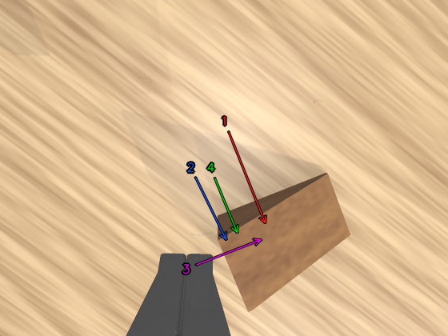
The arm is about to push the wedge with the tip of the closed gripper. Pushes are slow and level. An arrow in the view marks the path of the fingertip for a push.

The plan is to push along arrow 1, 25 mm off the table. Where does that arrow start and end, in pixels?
From (228, 131) to (265, 222)

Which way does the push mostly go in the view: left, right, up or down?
down

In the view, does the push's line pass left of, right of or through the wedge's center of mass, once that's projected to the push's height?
Through it

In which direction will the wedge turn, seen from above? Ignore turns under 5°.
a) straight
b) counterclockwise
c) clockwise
a
